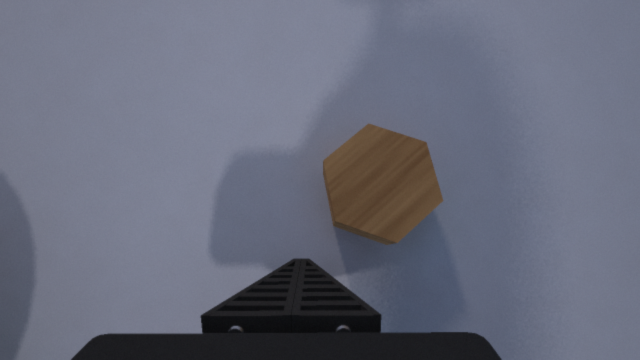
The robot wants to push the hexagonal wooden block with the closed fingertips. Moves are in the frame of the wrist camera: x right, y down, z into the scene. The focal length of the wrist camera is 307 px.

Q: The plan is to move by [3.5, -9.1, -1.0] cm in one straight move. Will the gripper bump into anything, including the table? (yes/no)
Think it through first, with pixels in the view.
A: Path of the gripper's tip: [301, 274] to [372, 95]
Height above the table: 0.8 cm to 3.9 cm
After 2.8 cm, a finger hits the hexagonal wooden block at [335, 220].
Answer: yes
